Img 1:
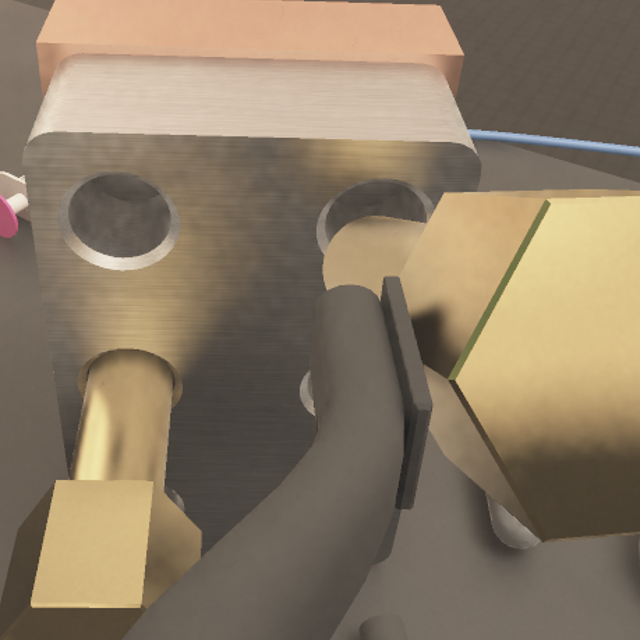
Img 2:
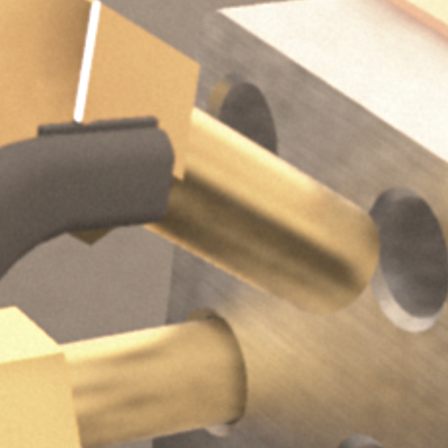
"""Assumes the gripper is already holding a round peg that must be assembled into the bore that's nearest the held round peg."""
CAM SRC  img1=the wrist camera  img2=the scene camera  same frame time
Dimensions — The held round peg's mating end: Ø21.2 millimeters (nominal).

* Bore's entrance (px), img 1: [376, 229]
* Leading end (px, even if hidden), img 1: [371, 267]
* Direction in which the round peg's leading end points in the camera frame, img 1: [-0.14, -0.08, 0.99]
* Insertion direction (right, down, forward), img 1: [-0.01, -0.61, 0.79]
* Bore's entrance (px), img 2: [405, 259]
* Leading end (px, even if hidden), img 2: [335, 262]
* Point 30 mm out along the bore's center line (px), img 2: [266, 283]
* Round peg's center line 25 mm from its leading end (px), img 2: [254, 216]
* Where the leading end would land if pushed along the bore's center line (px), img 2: [396, 251]
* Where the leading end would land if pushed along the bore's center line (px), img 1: [363, 228]

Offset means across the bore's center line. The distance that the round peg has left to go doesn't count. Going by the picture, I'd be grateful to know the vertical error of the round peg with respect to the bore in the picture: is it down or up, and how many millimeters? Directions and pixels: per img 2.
Up, 2 mm

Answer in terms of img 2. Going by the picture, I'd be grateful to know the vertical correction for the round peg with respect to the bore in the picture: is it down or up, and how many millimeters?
Down, 2 mm

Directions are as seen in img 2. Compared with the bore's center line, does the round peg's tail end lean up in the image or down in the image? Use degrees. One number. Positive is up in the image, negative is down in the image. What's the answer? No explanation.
24

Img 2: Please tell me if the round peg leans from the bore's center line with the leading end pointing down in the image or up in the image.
Down

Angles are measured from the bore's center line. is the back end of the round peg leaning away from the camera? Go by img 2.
no

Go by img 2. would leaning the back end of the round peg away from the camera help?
yes

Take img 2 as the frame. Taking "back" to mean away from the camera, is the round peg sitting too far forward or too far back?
too far back

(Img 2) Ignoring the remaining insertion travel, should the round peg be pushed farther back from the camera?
No.

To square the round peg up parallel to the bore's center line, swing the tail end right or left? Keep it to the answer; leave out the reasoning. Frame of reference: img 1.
Left

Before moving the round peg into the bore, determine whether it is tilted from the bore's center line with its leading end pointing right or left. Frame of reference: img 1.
Left

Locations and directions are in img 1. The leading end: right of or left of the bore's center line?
Left
